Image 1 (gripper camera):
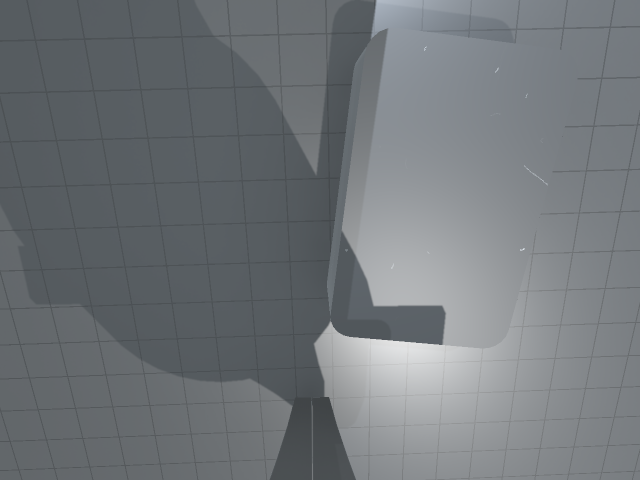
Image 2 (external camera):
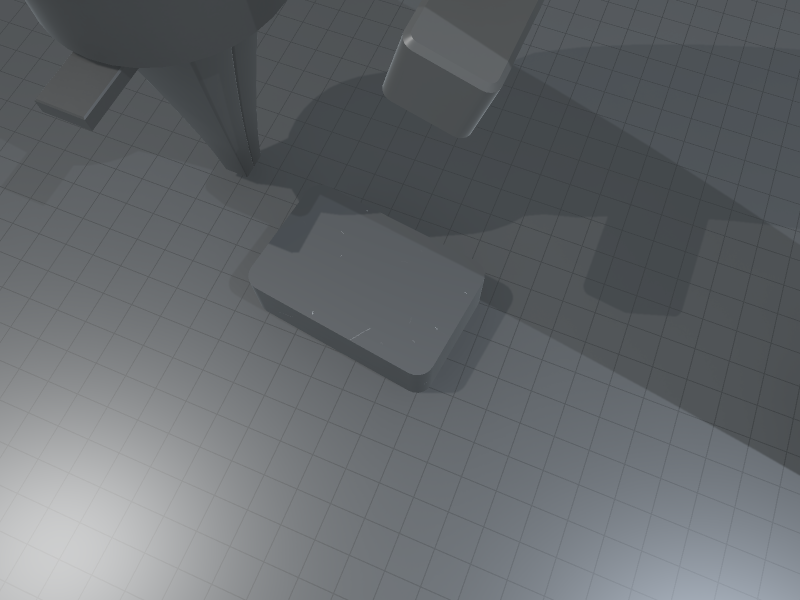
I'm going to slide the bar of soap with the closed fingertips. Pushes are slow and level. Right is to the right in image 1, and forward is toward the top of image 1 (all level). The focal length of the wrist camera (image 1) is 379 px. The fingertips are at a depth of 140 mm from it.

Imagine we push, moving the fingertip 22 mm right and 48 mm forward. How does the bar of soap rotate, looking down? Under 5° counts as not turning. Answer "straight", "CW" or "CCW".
straight

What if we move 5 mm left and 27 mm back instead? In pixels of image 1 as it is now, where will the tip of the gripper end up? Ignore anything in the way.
(300, 466)

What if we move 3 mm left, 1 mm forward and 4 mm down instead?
(304, 397)

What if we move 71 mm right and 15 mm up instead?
(524, 436)
